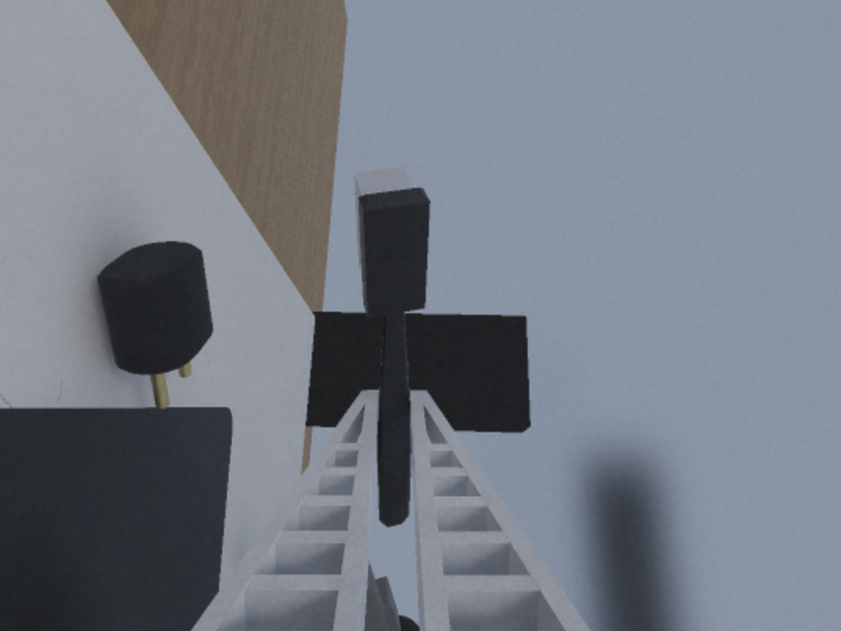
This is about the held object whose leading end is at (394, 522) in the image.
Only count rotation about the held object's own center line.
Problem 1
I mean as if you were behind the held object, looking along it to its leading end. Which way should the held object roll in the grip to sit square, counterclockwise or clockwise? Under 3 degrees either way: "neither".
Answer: clockwise
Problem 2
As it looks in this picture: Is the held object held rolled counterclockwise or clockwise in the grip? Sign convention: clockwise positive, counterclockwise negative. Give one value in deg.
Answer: -14
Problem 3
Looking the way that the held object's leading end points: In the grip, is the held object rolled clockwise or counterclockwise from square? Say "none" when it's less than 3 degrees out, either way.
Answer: counterclockwise
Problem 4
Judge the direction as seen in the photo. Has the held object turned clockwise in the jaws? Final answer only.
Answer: no
